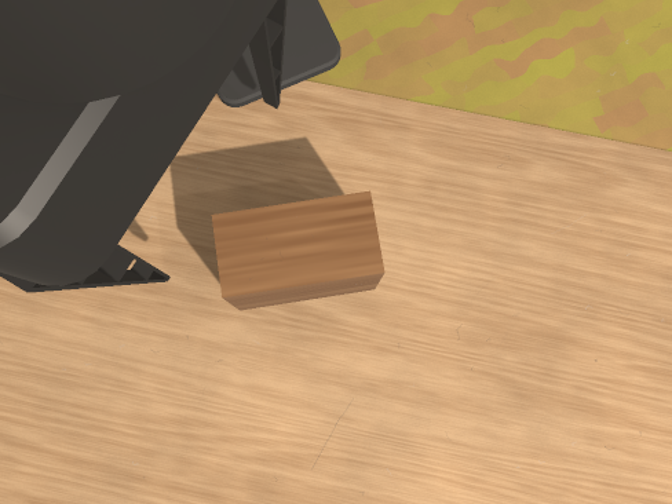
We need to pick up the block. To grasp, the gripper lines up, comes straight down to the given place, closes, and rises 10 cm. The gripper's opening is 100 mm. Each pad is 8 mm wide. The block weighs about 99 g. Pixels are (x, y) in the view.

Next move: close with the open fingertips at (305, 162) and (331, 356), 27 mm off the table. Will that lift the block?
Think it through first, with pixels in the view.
Way in: clear.
The fingers overlap it by 32 mm from their tips.
Width at the pads: 38 mm
Once gripped, the pads press on it head-on.
Weight: about 99 g
Center of mass: (300, 255), 9 mm horizontally from the middle of where it's gripped
The pads can hold that.
Answer: Yes
